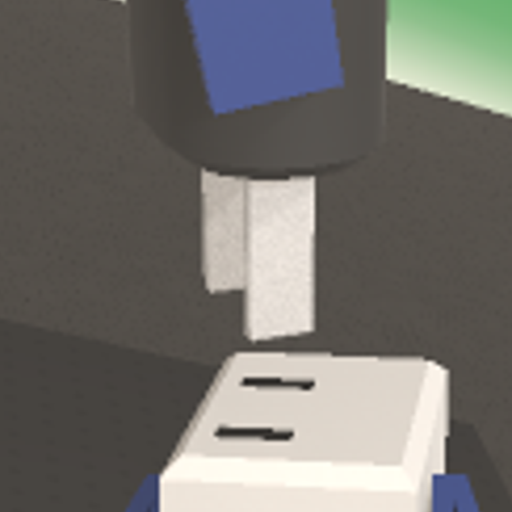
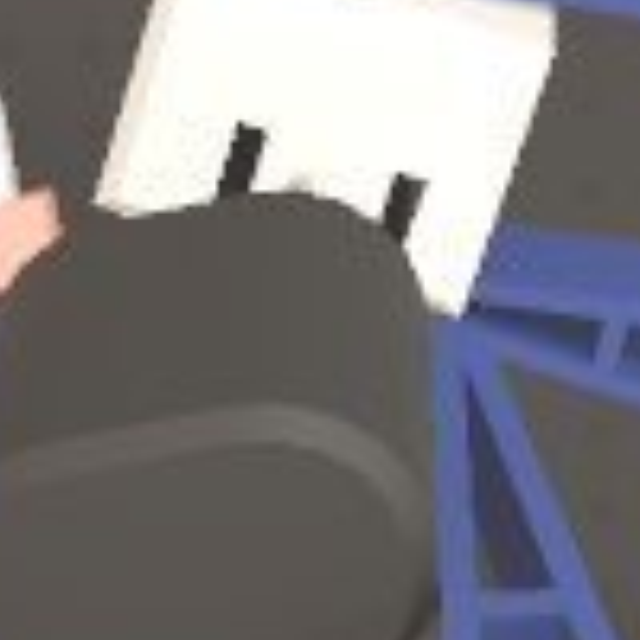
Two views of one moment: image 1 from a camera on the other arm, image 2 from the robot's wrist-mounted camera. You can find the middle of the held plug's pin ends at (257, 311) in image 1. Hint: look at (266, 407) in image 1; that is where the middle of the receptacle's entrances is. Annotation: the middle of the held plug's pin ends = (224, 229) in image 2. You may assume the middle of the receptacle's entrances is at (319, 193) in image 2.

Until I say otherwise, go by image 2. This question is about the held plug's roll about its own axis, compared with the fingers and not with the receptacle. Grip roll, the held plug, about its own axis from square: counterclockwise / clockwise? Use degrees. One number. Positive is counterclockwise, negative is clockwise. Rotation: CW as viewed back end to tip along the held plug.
10

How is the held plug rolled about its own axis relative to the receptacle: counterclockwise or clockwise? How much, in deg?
30° counterclockwise

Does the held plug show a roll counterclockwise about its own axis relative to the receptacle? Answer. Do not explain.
Yes

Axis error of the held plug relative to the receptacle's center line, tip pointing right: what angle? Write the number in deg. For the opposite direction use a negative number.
-4

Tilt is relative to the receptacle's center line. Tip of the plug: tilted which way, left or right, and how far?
4° to the left

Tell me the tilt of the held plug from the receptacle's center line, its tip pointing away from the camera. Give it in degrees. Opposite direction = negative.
1

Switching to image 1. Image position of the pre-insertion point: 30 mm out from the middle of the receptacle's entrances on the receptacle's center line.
(258, 102)

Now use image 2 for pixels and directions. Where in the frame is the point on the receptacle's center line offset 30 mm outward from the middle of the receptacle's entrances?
(280, 366)

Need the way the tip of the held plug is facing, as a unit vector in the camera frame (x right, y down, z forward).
[-0.03, -0.35, 0.94]

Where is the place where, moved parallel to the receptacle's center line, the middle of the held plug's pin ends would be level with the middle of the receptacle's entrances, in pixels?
(236, 190)

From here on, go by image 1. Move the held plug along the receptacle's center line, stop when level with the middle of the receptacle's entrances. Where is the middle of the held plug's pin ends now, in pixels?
(259, 383)
